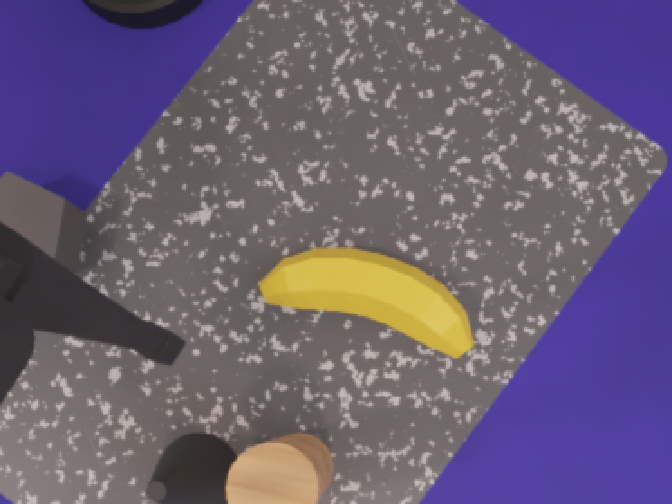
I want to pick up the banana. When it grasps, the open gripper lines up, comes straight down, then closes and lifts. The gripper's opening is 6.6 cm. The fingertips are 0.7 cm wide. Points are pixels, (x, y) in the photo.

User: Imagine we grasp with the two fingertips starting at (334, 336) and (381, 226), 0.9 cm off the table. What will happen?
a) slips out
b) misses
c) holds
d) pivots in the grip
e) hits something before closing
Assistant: c
